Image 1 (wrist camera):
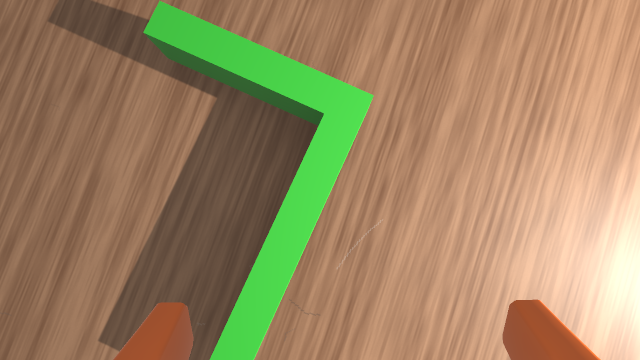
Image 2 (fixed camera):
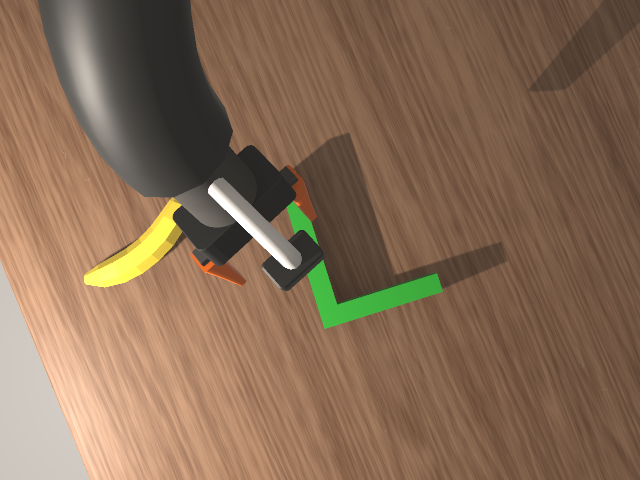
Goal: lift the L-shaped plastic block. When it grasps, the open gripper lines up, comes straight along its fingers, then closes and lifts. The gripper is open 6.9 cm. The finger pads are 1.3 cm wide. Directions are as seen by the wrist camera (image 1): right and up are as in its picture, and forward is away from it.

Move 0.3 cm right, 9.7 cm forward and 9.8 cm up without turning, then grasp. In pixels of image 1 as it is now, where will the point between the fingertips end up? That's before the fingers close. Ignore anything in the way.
[339, 32]

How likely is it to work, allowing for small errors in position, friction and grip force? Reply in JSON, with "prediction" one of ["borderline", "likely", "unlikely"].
{"prediction": "unlikely"}
